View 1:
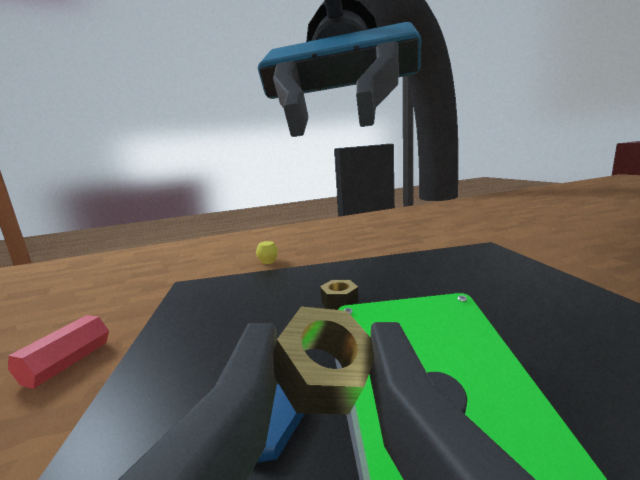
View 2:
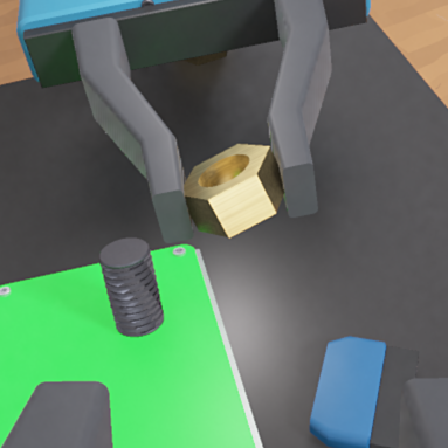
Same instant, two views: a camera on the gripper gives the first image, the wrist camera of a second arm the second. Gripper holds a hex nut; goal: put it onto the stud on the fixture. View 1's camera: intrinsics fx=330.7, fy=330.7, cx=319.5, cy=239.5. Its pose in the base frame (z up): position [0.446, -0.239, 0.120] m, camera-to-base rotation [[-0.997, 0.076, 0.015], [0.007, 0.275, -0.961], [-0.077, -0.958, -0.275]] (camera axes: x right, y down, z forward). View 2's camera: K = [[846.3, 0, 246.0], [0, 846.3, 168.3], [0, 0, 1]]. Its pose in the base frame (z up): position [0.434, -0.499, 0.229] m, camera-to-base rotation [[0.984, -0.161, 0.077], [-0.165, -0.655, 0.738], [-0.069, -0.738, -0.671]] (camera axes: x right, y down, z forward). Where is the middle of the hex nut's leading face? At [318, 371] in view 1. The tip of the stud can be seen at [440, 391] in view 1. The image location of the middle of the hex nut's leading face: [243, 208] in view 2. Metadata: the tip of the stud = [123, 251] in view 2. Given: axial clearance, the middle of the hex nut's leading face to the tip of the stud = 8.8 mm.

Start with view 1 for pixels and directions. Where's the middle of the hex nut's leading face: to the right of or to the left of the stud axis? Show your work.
Leading end at [318, 371], stud at [440, 391]
Gap along the axis ≈ 8.8 mm
Pushed straight on, it lands at [319, 389]
Its miss has a component of 121.3 px to the left
Scale that way ≈ 3.3 px/mm
Offset = 121.3 / 3.3 = 36.8 mm
Answer: Left
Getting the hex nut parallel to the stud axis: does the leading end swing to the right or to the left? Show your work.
Leading end at [318, 371]
10 mm back along its center line: [326, 350]
If it were straight, that would be at [316, 348]
The difference has a component of 10.4 px to the right
At about 3.46 px/mm, that's 10.4 / 3.46 = 3.0 mm
Its tail end leans asin(3.0 / 10) = 17° that way, so its leading end points to the left
Answer: Right
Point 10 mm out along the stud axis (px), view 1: [445, 370]
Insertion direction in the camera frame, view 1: [0.05, 0.86, 0.51]
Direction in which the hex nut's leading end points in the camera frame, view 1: [-0.24, 0.80, 0.54]
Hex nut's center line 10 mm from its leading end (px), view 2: [229, 180]
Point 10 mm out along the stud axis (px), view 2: [117, 222]
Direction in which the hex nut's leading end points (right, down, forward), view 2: [0.42, 0.81, 0.41]
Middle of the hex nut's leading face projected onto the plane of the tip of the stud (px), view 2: [247, 233]
